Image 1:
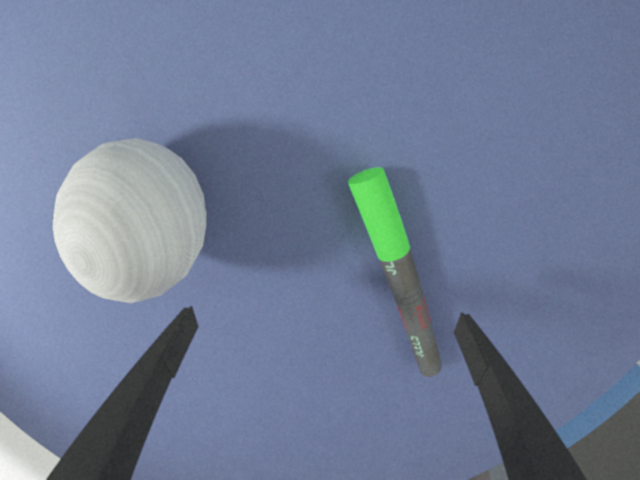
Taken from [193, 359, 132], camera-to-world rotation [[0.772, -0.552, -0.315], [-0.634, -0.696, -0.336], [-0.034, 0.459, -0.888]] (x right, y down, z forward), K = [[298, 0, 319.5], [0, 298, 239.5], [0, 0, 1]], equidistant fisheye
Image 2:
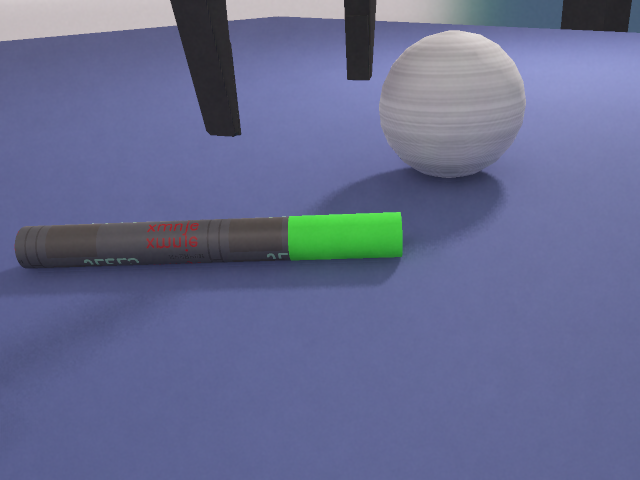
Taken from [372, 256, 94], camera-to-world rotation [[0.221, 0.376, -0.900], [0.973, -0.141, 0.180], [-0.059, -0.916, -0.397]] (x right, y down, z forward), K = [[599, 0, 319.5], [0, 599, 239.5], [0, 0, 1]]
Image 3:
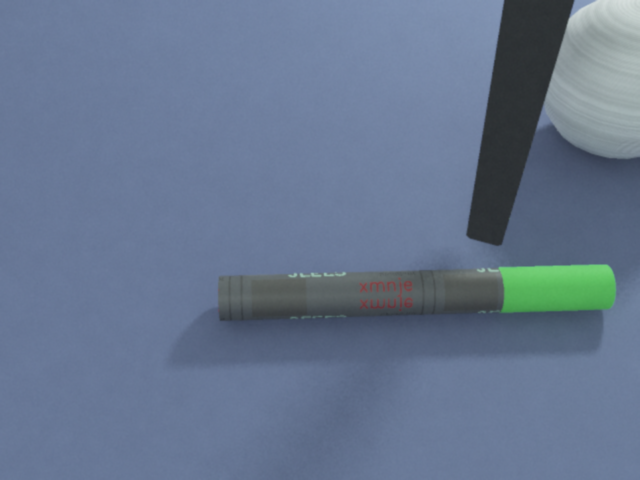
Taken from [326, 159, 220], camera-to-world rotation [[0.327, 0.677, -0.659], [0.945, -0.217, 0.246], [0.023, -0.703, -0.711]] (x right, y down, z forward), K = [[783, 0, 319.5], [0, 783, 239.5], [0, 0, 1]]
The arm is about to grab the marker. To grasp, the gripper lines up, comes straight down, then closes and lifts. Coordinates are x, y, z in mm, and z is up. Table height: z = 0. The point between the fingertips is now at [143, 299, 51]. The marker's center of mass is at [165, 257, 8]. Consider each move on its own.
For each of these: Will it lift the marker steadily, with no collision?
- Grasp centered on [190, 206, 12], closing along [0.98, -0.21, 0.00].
No
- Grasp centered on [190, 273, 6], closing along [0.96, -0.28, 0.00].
Yes
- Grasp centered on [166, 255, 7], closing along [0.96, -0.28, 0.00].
Yes
